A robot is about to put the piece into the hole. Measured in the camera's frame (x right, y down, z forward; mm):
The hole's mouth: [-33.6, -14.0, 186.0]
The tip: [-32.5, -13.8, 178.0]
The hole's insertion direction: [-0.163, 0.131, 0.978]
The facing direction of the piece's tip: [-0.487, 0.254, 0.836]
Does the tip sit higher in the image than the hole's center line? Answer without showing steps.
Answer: no
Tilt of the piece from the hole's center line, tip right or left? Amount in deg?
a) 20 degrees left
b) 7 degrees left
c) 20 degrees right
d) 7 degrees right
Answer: a
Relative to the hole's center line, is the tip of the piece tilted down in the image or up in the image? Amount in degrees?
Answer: down, 8 degrees
